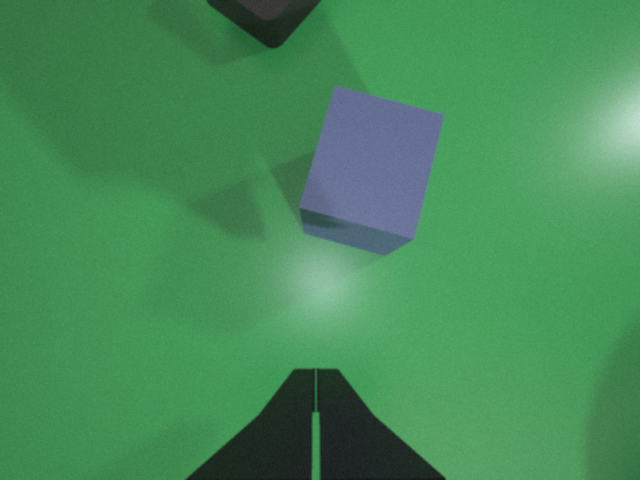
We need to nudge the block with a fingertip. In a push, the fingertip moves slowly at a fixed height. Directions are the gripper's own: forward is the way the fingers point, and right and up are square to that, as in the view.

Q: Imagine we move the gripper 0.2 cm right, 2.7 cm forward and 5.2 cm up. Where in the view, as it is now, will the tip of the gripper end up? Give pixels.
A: (321, 201)

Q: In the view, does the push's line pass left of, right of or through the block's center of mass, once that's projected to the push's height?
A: Left of it

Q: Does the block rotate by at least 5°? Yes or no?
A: Yes
